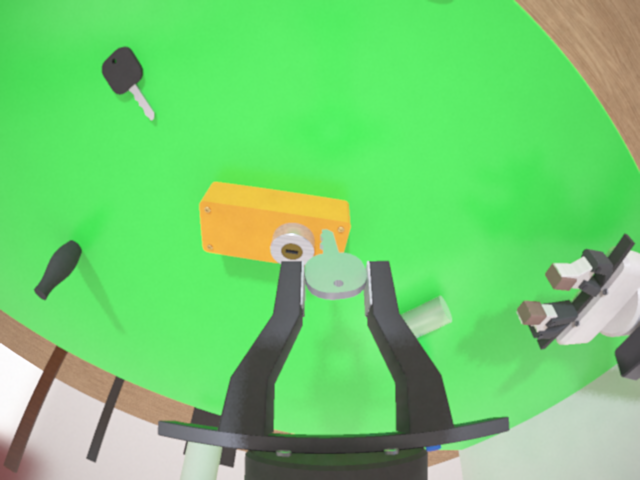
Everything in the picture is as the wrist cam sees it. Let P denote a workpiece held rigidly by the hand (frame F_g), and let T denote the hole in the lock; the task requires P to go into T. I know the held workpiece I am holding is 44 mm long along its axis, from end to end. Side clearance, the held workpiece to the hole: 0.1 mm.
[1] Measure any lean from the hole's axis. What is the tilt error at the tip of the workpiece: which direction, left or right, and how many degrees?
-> Left, 9°
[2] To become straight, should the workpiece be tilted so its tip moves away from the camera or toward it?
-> It should be tilted so its tip moves toward the camera.
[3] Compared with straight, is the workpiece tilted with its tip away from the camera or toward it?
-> It's tilted with its tip away from the camera.
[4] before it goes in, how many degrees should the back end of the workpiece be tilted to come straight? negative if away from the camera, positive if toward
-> -5°
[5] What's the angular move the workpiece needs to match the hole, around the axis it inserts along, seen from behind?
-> 9 degrees clockwise
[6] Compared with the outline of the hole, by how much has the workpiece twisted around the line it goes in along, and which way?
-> Anticlockwise, 9°.
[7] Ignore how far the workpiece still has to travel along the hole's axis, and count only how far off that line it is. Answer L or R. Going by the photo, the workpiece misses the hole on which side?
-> R
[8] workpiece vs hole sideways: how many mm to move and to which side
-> 16.2 mm, left
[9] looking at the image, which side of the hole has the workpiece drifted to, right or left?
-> right
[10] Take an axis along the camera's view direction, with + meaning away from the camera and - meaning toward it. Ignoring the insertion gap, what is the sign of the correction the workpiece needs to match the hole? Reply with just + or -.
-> +
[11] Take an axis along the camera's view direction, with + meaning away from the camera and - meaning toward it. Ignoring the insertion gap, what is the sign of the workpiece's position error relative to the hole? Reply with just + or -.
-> -
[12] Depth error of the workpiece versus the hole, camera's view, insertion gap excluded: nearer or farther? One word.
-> nearer
